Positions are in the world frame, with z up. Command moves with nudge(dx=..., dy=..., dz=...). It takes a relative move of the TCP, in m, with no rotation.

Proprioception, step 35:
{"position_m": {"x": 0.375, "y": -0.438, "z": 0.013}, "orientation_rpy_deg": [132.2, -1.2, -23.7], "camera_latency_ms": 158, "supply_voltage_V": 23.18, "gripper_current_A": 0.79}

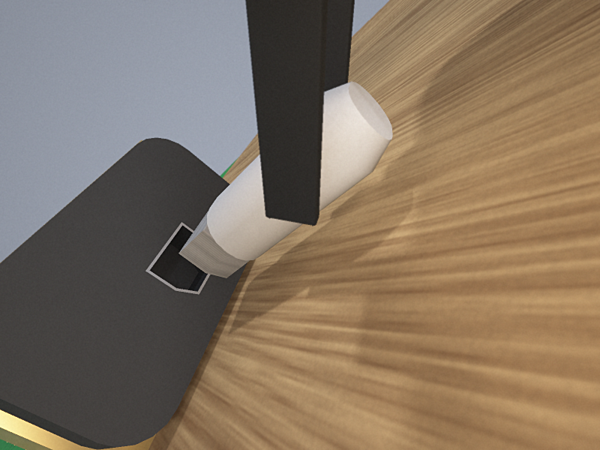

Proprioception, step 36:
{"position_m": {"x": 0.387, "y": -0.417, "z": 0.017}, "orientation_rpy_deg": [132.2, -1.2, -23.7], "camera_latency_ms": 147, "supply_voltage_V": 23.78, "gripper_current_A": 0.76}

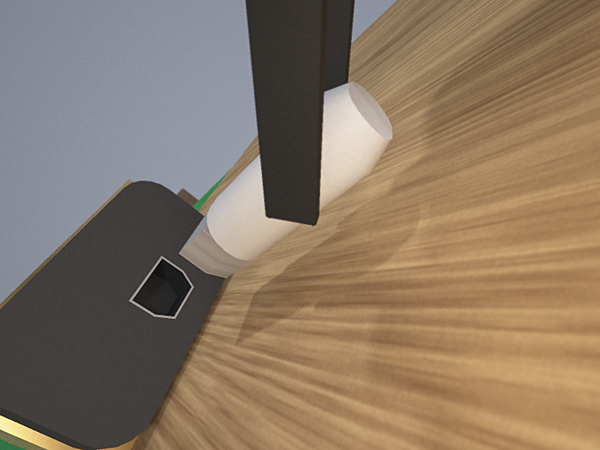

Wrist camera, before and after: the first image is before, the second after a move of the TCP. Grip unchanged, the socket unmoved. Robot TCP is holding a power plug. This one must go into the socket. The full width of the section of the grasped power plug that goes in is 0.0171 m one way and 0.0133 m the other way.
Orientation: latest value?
[132.2, -1.2, -23.7]

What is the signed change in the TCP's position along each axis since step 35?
{"x": 0.012, "y": 0.021, "z": 0.004}

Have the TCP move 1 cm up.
nudge(dx=0.000, dy=0.000, dz=0.010)
